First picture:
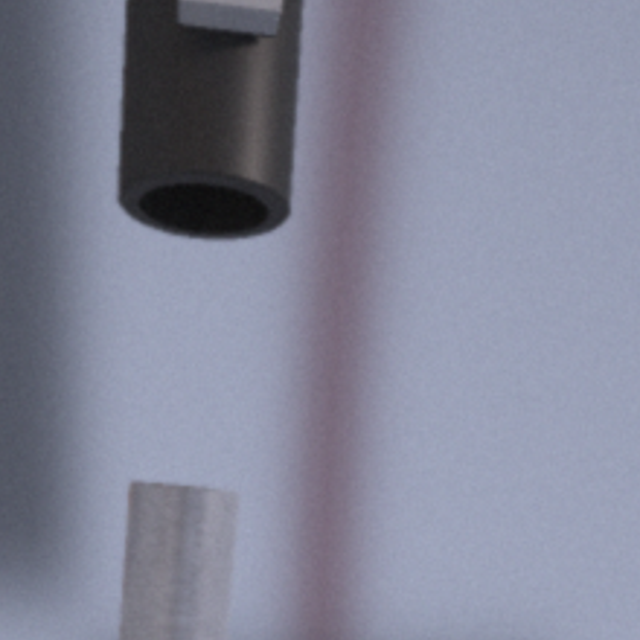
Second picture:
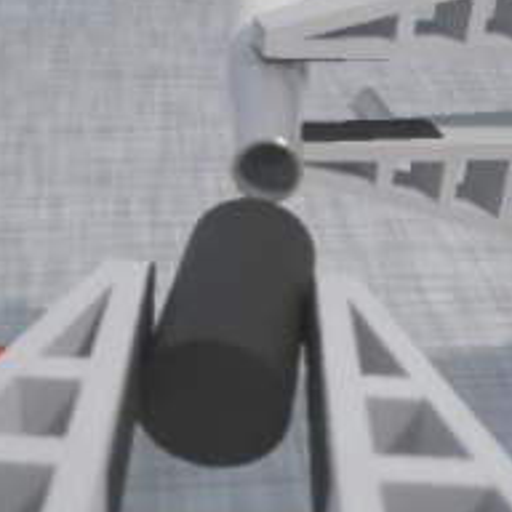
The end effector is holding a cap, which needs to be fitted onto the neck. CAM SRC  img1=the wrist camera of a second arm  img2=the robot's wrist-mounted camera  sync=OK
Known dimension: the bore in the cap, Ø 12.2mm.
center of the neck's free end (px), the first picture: [185, 486]
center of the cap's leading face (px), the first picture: [204, 209]
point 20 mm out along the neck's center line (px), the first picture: [202, 265]
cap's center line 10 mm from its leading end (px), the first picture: [210, 96]
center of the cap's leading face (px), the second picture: [252, 254]
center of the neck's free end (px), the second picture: [267, 172]
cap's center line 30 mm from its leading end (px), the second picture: [213, 398]
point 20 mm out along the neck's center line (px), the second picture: [266, 234]
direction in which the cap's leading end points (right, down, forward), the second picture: [0.08, -0.52, 0.85]
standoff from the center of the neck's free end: 25 mm
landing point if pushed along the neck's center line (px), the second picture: [255, 172]
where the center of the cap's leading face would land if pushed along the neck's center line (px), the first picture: [182, 486]
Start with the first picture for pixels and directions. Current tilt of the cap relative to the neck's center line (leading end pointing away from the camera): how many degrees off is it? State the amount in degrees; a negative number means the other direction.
-6
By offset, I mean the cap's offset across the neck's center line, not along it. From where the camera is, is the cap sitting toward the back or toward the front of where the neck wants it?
back
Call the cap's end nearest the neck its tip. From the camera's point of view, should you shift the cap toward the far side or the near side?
The near side
